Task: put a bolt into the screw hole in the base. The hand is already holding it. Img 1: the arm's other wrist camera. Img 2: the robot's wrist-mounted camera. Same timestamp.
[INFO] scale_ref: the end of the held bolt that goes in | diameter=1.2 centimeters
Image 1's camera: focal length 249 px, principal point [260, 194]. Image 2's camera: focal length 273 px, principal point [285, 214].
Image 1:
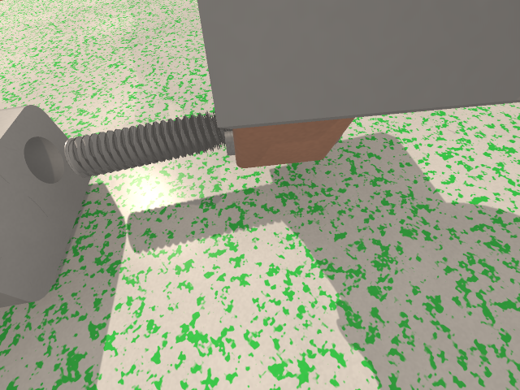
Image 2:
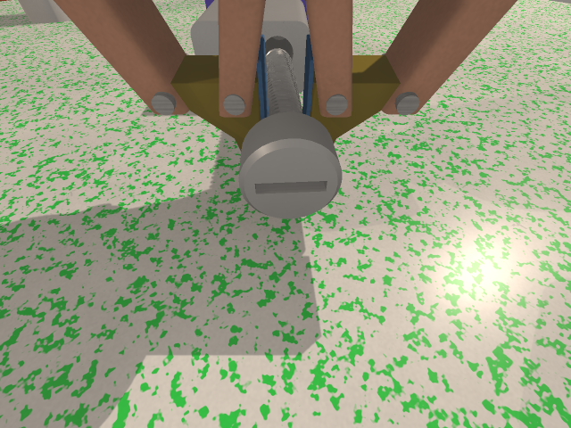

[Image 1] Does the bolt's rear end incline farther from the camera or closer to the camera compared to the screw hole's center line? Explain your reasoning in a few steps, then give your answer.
If it were straight, the bolt would be seen about 58° from end-on
It's seen about 60° from end-on
Its rear end leans 60 - 58 = 2° farther from the camera, so its tip points closer to the camera
Answer: Farther
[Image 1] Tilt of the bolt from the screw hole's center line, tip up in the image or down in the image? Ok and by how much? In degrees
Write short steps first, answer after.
Tip at [78, 158]
30 mm back along its center line: [181, 137]
If it were straight, that would be at [181, 141]
The difference has a component of 4.3 px up in the image
At about 3.53 px/mm, that's 4.3 / 3.53 = 1.2 mm
Its rear end leans asin(1.2 / 30) = 2° that way, so its tip points down in the image
Answer: Down, 2 degrees
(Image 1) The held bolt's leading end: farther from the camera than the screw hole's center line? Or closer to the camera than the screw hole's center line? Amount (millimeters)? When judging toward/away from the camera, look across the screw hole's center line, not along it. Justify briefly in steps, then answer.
Image 1: tip at [78, 158], screw hole at [46, 160]
Image 2: tip at [277, 63], screw hole at [277, 53]
Let g be the gap along the axis, d the offset away from image 1's camera, and s the offset downward in image 1
s ≈ 0.9 mm
In image 1 it looks 7.1 mm out along the axis: 0.8 g + 0.6 d = 7.1
In image 2 it looks 0.2 mm across the axis (right is positive): 0.84 d - 0.54 s = 0.2
Solving: g = 8.3 mm, d = 0.8 mm
Answer: Farther, 0.8 mm
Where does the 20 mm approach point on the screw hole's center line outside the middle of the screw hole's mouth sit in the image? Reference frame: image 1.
[116, 149]
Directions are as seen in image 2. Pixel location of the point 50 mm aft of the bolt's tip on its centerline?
[284, 126]
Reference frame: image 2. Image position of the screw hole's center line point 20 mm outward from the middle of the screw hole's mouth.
[276, 71]
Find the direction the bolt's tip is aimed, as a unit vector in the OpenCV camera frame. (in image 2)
[-0.06, -0.73, 0.68]
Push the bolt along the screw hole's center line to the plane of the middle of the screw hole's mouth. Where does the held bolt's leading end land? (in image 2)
[277, 56]
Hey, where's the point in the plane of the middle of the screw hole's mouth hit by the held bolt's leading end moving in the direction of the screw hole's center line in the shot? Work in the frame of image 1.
[49, 163]
